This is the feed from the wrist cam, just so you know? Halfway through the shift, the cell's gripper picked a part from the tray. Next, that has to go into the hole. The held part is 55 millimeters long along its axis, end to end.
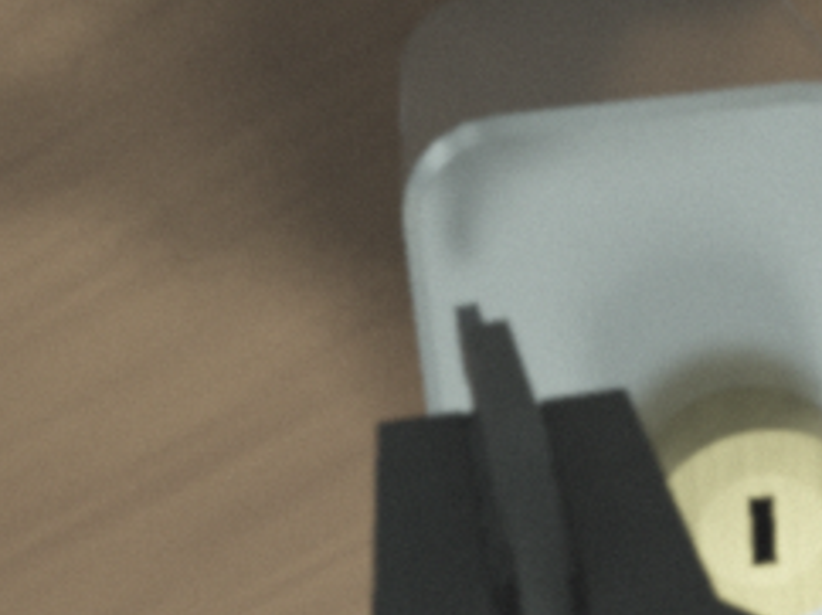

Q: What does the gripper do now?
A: Swing the part's rear end 5 degrees left and 5 degrees away from the camera, pivoting on its leading end. Shift the part 25.6 mm right and 33.4 mm away from the camera. Then slide it straight in.
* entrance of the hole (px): (763, 531)
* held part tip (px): (468, 332)
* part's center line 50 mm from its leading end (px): (537, 573)
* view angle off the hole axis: 36 degrees
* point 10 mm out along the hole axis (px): (783, 585)
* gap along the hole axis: 1.4 mm
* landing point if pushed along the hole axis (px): (467, 326)
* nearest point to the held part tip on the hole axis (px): (765, 538)
